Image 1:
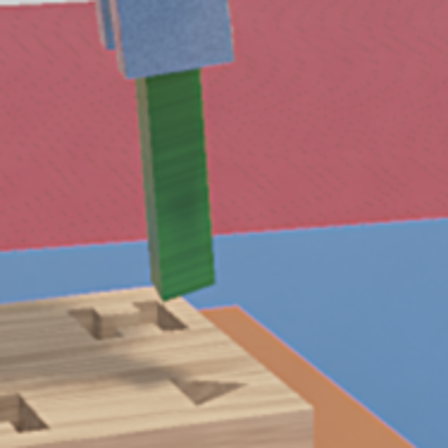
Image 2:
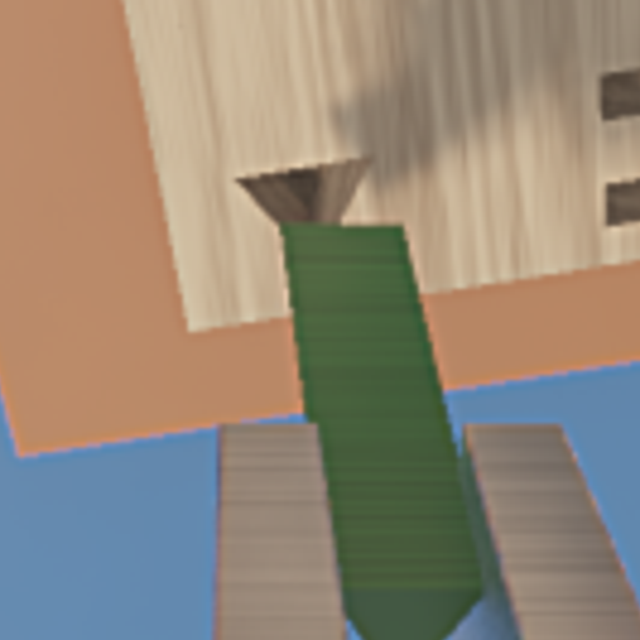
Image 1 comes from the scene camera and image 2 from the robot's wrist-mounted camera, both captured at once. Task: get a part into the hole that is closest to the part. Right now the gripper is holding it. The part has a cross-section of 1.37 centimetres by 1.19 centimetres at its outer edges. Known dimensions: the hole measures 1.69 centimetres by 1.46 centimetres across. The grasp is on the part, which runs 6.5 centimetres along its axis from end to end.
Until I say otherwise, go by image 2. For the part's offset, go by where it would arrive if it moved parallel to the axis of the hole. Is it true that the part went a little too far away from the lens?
No
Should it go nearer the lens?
No
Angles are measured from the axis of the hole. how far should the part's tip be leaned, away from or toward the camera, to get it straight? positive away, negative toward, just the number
-4.6°
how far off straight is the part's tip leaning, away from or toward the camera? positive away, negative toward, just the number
+4.6°
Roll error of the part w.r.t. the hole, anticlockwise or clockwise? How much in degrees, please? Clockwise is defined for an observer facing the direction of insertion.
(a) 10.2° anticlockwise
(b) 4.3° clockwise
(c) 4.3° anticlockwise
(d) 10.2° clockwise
d
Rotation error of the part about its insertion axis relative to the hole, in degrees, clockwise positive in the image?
+10.2
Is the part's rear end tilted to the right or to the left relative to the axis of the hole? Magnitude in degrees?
0.0°
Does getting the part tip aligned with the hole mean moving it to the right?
no
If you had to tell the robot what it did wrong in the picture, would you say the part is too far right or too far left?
I'd say it's too far right.
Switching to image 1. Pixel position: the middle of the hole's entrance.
[204, 389]
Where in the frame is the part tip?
[176, 289]
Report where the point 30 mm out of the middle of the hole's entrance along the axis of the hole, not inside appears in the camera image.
[205, 242]
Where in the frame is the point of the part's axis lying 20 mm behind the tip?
[169, 191]
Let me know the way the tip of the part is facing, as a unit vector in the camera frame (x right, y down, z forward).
[0.07, 0.96, 0.29]
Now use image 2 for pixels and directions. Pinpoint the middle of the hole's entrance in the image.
[308, 201]
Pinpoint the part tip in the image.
[339, 256]
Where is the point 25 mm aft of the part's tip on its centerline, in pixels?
[360, 375]
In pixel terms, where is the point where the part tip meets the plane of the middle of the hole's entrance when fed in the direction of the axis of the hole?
[322, 161]
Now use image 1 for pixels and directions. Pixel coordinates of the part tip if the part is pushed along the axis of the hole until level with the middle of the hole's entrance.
[176, 388]
